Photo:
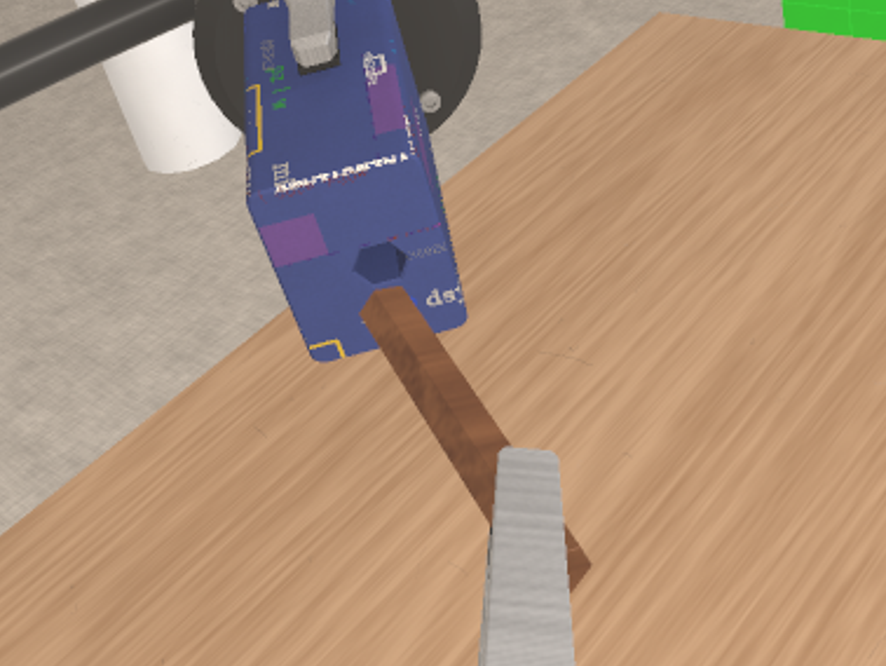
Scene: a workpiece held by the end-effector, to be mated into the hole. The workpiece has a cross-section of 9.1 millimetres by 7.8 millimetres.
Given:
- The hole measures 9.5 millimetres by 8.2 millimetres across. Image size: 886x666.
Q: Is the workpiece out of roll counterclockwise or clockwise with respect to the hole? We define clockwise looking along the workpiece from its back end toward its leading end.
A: clockwise
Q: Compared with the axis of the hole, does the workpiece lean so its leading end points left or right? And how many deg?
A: left, 16 deg
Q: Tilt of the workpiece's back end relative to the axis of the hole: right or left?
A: right
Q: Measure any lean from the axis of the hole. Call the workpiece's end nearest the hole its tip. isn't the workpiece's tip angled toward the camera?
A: no
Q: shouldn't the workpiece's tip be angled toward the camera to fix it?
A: yes
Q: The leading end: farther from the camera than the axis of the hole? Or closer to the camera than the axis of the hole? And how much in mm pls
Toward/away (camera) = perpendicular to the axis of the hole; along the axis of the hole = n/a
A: closer, 8.0 mm
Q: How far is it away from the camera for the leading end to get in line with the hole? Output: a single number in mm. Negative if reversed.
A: 8.0
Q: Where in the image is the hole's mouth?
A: (380, 265)
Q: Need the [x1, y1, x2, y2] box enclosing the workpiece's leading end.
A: [360, 285, 411, 330]
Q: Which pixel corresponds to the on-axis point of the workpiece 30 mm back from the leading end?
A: (464, 428)
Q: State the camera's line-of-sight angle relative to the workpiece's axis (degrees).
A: 41 deg
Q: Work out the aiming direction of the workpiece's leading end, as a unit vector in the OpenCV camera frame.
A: [-0.44, -0.51, 0.74]
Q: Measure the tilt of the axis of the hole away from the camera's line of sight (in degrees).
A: 40 deg
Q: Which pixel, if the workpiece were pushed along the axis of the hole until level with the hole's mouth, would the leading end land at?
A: (374, 228)
